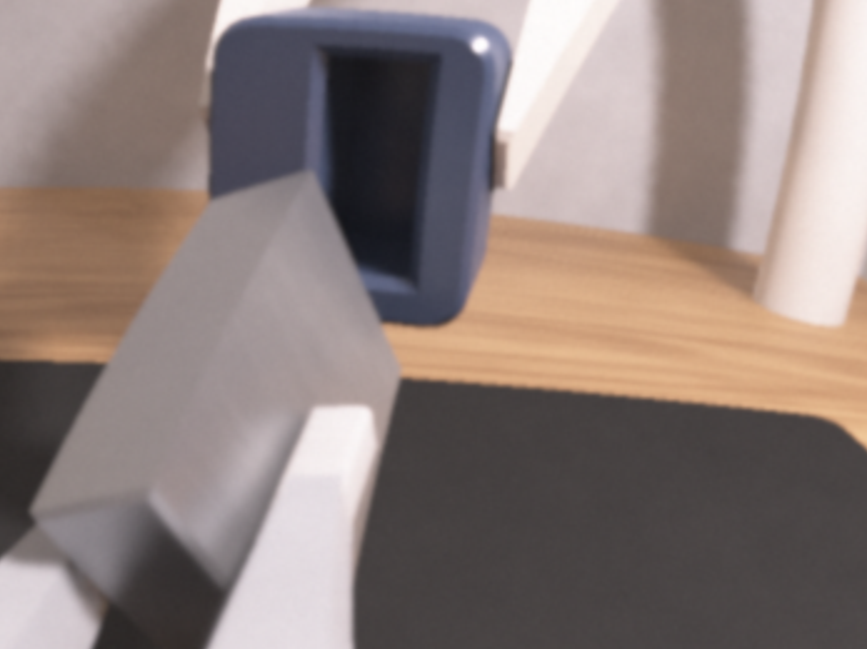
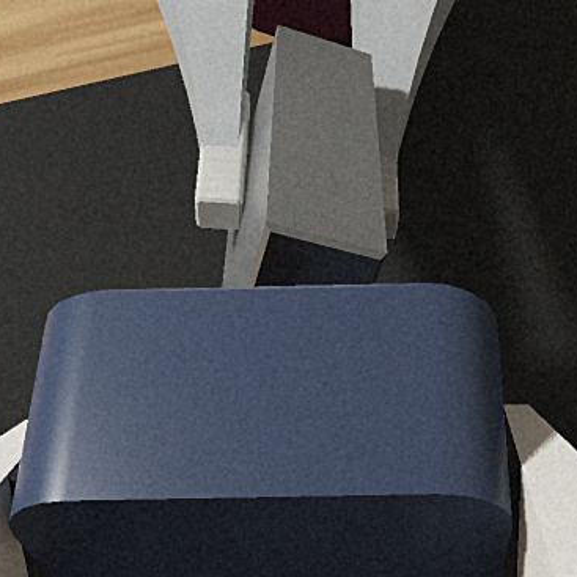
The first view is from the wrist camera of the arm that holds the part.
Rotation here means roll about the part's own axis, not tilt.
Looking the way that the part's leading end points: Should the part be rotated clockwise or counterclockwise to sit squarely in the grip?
clockwise
